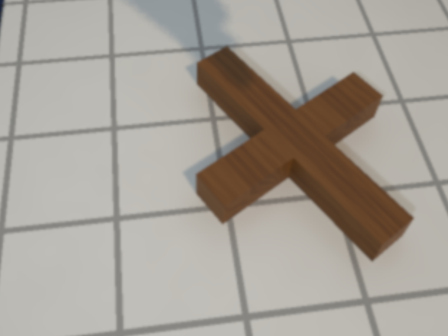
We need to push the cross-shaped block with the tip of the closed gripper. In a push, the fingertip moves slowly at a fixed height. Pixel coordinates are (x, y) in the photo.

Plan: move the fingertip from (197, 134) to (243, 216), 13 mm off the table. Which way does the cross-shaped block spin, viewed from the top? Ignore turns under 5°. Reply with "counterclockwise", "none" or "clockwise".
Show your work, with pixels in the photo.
In the photo, it goes mostly down.
The center of mass is at (292, 143). Projected to the push's height, it's at (293, 139).
The push's line passes left of the center of mass.
Pushing down, left of the center of mass, turns it counterclockwise.
Answer: counterclockwise
